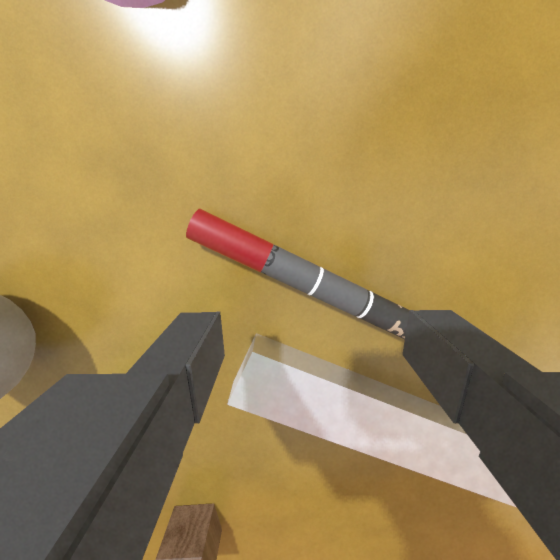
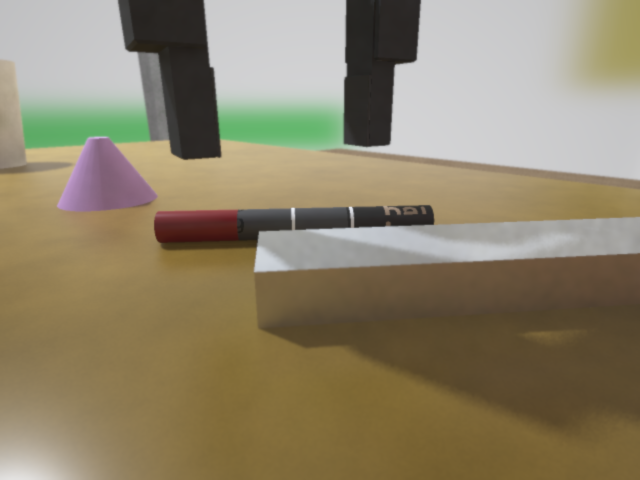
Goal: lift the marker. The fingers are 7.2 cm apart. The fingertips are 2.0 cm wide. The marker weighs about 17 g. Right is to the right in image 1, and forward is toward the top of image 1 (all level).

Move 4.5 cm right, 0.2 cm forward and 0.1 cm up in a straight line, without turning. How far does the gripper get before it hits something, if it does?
All the way
